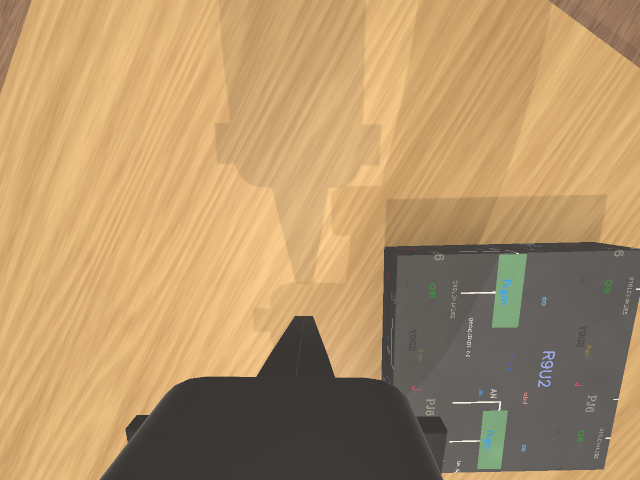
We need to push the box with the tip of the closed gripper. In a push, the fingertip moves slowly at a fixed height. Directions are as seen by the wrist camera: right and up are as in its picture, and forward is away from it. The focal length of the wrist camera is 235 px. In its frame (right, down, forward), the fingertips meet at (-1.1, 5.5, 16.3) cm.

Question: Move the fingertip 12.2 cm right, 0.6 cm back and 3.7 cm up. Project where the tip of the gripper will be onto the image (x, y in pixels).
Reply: (484, 267)

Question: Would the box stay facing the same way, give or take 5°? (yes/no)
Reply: no

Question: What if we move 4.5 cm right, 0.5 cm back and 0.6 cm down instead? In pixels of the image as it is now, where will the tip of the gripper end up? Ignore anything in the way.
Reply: (370, 330)

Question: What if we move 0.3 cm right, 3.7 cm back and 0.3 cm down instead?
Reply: (305, 347)
